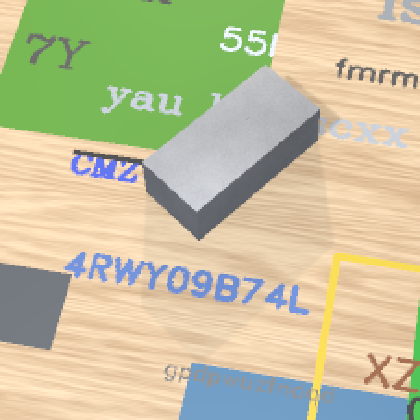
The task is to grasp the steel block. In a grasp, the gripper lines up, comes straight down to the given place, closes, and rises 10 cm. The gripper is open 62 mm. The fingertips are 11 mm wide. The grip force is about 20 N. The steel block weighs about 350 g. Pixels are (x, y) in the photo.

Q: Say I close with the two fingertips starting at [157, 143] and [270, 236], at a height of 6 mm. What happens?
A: It's held firmly, and lifts cleanly.
